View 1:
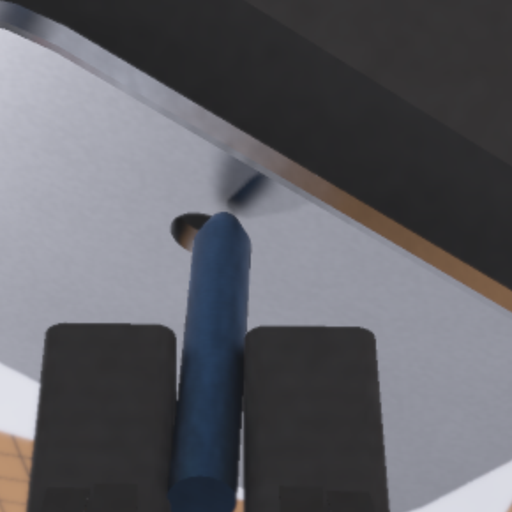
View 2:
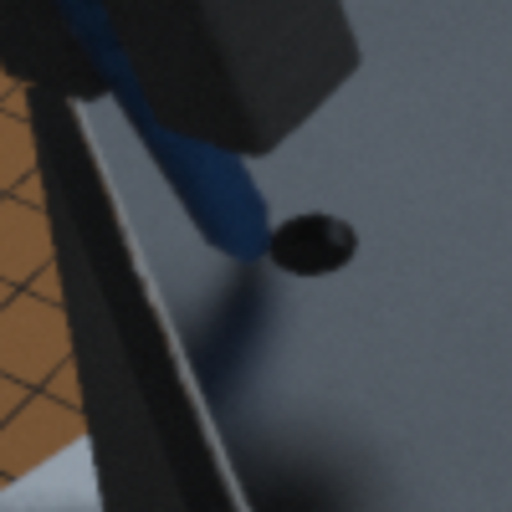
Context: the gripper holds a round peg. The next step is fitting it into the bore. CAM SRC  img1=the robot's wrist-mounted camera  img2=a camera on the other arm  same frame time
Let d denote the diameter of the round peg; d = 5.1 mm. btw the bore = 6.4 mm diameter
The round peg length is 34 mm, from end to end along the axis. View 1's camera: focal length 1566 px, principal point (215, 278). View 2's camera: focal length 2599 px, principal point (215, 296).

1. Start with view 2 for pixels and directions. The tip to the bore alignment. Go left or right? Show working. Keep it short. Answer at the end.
Tip at (252, 247), bore at (312, 244)
Gap along the axis ≈ 1.3 mm
Pushed straight in, it lands at (253, 260)
Its miss has a component of 60.2 px left
Scale that way ≈ 14.26 px/mm
Offset = 60.2 / 14.26 = 4.2 mm
Answer: right

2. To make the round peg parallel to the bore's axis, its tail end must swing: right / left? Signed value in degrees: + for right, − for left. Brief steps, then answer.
Tip at (252, 247)
10 mm back along its center line: (194, 155)
If it were straight, that would be at (240, 140)
The difference has a component of 46.6 px left
At about 14.92 px/mm, that's 46.6 / 14.92 = 3.1 mm
Its tail end leans asin(3.1 / 10) = 18° that way, so its tip points right
Answer: +18

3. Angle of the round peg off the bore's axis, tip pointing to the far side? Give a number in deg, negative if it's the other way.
+3

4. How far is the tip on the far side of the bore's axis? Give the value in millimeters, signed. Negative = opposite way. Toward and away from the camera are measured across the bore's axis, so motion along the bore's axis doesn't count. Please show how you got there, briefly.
View 2: tip at (252, 247), bore at (312, 244)
View 1: tip at (223, 224), bore at (203, 235)
Let g be the gap along the axis, d the offset away from view 2's camera, and s the offset to the right in view 2
s ≈ -4.2 mm
In view 2 it looks 0.2 mm out along the axis: 0.72 g + 0.69 d + 0.01 s = 0.2
In view 1 it looks 1.4 mm across the axis (right is positive): 0.84 d - 0.54 s = 1.4
Solving: g = 1.3 mm, d = -1.0 mm
Answer: -1.0

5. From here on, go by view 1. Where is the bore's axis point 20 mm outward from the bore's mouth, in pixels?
(145, 416)

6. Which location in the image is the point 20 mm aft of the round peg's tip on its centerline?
(212, 374)

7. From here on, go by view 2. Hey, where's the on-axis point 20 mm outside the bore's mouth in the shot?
(292, 22)

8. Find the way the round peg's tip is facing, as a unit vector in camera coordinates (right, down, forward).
[0.39, 0.61, 0.69]

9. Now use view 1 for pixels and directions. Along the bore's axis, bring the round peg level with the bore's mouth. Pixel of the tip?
(227, 214)

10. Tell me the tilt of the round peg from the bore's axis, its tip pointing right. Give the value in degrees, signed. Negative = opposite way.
-8

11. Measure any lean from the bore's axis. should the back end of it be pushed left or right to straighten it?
left
